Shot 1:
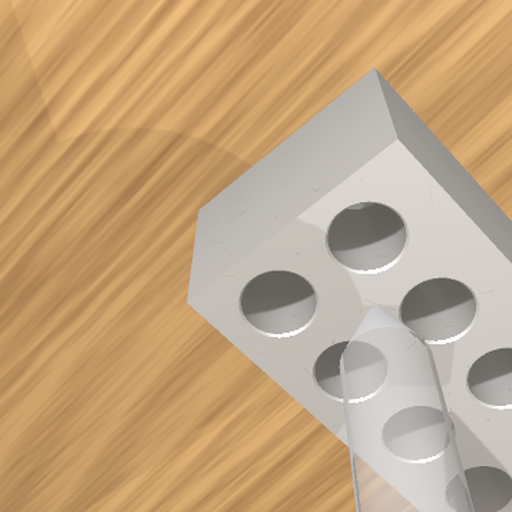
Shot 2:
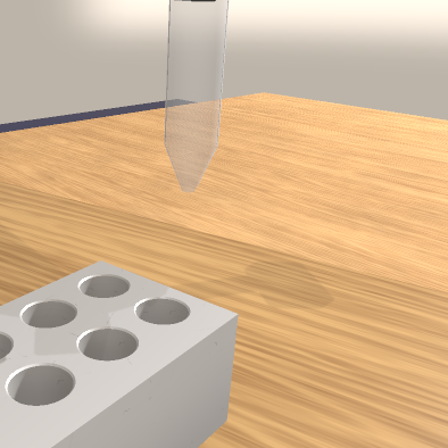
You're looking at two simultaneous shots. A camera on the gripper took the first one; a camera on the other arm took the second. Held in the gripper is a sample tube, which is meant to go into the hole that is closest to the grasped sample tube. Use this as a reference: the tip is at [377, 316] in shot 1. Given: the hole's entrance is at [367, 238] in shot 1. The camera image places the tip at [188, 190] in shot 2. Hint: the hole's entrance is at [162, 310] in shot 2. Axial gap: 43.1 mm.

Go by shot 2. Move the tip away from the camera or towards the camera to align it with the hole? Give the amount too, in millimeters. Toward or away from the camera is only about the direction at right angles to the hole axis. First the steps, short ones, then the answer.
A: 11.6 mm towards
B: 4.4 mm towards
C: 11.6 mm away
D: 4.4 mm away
Shot 2: tip at [188, 190], hole at [162, 310]
Shot 1: tip at [377, 316], hole at [367, 238]
Let g be the gap along the axis, d the offset away from shot 2's camera, and s the offset to the right in shot 2
s ≈ 7.0 mm
In shot 2 it looks 39.6 mm out along the axis: 0.87 g + 0.5 d - 0.01 s = 39.6
In shot 1 it looks -1.1 mm across the axis (right is positive): -0.91 d + 0.42 s = -1.1
Solving: g = 43.0 mm, d = 4.4 mm
So: B
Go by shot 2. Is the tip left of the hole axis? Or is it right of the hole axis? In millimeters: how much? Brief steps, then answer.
Tip at [188, 190], hole at [162, 310]
Gap along the axis ≈ 43.1 mm
Pushed straight in, it lands at [181, 304]
Its miss has a component of 19.7 px right
Scale that way ≈ 2.79 px/mm
Offset = 19.7 / 2.79 = 7.1 mm
So: 7.1 mm right
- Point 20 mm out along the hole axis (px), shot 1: [376, 284]
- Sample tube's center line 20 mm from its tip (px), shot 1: [389, 382]
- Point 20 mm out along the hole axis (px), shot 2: [164, 259]
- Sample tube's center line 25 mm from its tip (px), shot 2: [192, 112]
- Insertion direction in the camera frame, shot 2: [0.00, 0.90, 0.44]
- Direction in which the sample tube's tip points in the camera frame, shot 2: [0.00, 0.90, 0.44]
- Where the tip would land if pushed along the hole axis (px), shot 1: [356, 210]
